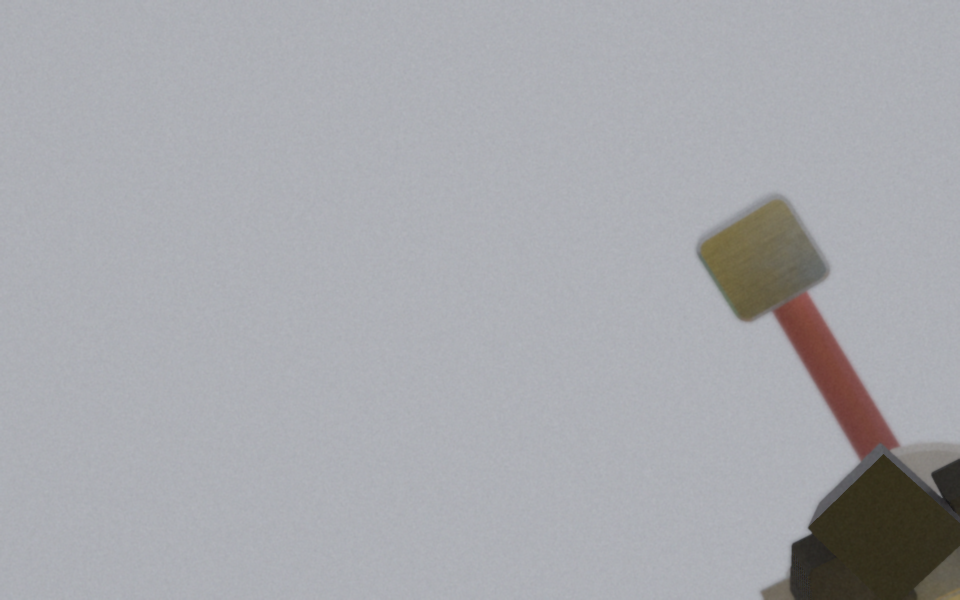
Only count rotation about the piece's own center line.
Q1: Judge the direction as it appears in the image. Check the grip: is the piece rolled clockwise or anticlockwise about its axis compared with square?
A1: Anticlockwise

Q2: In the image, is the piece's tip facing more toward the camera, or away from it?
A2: Toward

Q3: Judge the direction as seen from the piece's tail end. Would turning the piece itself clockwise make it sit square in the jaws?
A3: No

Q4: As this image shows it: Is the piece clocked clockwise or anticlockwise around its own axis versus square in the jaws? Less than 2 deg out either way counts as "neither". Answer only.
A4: Anticlockwise
